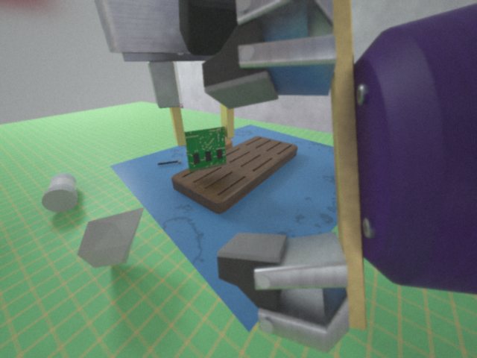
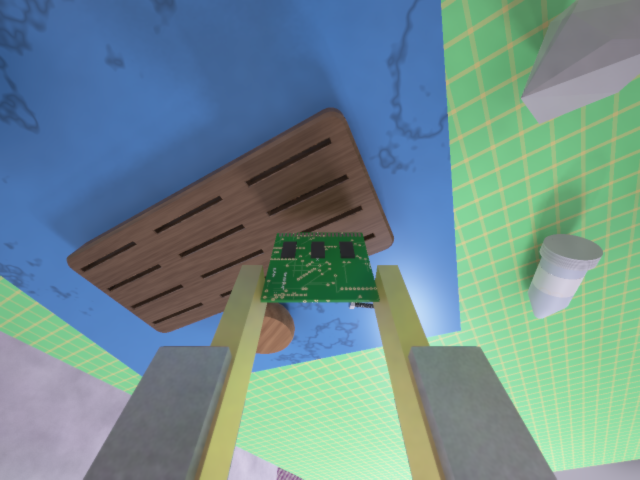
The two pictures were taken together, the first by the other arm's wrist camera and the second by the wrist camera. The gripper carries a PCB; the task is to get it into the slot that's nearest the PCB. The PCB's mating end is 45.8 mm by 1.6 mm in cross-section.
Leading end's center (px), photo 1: (208, 168)
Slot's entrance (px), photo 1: (208, 174)
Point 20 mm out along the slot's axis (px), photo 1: (206, 159)
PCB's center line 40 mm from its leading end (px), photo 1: (205, 136)
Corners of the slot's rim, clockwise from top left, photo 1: (192, 181), (220, 166), (222, 167), (193, 182)
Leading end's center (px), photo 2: (319, 233)
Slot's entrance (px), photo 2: (322, 225)
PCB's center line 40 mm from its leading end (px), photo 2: (319, 286)
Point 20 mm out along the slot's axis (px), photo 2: (322, 245)
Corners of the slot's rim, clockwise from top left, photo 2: (285, 239), (360, 205), (362, 210), (287, 242)
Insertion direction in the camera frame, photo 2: [0.00, -0.56, 0.83]
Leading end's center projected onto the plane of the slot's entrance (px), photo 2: (319, 227)
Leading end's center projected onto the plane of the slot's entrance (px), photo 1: (209, 173)
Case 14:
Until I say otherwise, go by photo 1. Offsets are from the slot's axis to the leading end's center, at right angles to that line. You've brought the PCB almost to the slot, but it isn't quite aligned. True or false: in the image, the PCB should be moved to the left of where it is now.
True
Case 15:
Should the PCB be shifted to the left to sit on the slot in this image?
Yes
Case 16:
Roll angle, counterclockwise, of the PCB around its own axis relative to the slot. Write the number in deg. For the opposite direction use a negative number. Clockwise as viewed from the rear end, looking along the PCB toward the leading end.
-27
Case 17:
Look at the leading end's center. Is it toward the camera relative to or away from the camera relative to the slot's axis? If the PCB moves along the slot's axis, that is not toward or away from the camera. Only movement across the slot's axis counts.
Away
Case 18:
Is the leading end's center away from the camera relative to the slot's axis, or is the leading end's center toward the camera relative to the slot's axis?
Away
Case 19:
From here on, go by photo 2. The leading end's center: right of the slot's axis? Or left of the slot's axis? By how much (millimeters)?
Left, 1.6 mm
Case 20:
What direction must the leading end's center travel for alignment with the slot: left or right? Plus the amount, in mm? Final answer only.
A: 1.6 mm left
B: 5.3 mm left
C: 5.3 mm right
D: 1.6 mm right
D
